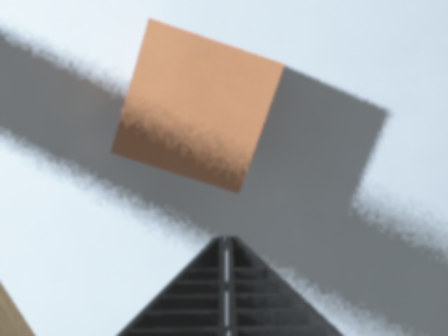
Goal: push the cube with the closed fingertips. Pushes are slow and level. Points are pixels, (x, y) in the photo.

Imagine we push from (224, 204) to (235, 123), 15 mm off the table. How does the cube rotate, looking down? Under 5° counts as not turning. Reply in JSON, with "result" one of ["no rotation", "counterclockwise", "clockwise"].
{"result": "counterclockwise"}
